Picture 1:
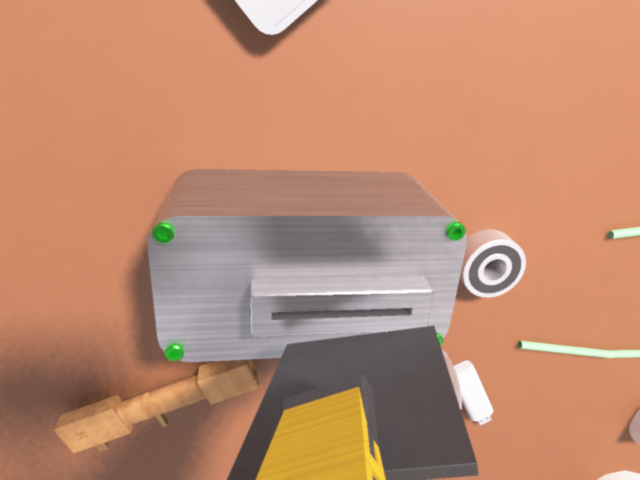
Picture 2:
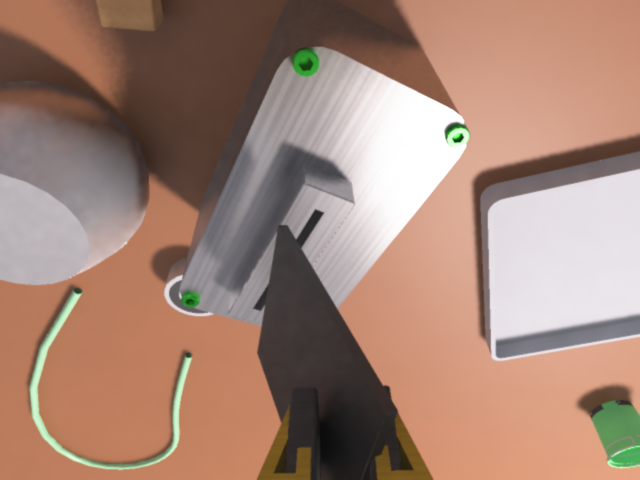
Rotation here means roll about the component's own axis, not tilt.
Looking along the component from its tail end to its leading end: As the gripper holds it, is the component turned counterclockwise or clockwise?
Clockwise
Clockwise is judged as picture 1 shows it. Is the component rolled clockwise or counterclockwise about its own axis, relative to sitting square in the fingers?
Clockwise
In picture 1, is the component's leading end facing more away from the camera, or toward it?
Away
